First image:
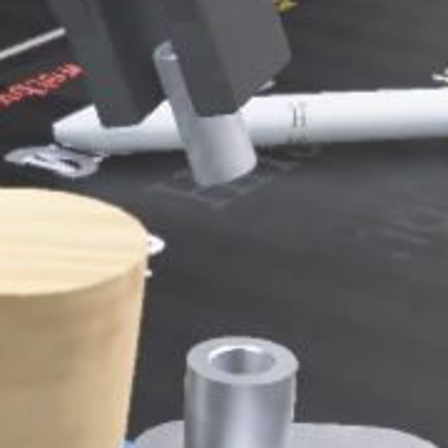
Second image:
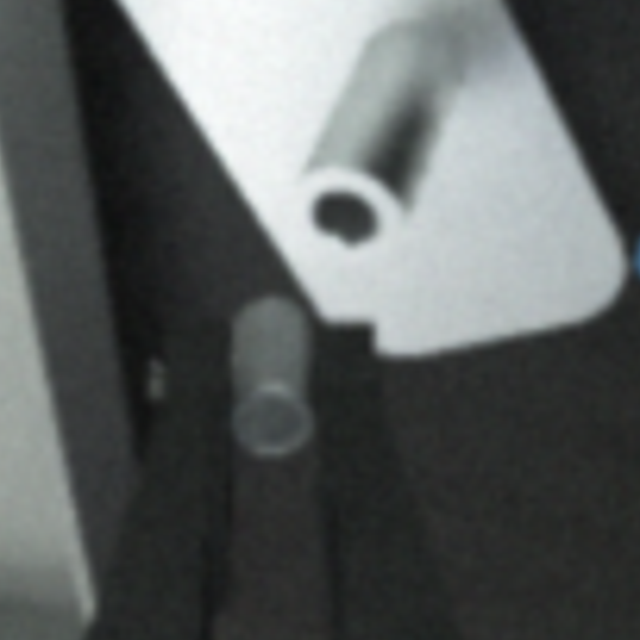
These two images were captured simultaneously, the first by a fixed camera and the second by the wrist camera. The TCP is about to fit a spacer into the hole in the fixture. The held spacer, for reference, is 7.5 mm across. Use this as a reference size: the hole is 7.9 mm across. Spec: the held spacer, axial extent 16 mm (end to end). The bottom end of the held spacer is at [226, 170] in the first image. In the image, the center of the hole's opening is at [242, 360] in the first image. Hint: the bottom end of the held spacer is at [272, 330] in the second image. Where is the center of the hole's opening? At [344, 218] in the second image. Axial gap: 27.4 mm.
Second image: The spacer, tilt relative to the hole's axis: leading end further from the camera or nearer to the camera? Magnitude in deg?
16° further

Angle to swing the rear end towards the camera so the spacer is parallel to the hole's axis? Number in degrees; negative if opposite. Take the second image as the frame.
-16

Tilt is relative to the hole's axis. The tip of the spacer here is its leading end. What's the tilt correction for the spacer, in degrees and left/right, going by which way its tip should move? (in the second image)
13° right

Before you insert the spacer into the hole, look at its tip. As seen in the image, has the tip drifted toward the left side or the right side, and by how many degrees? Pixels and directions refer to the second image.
The left side, 13 degrees

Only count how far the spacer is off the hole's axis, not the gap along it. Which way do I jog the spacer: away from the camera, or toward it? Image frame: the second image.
away

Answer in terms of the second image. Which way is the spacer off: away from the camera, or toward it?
toward
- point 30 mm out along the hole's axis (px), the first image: [256, 133]
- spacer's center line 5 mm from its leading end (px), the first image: [213, 131]
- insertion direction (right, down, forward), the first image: [-0.02, 0.88, 0.48]
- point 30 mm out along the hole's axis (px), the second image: [265, 395]
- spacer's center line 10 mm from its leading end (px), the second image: [272, 386]
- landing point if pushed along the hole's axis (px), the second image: [346, 171]
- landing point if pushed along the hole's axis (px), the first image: [214, 379]

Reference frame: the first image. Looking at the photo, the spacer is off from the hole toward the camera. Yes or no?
Yes

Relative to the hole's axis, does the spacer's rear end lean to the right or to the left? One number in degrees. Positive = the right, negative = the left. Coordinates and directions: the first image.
-21

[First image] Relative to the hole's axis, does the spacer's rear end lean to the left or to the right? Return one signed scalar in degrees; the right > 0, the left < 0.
-21
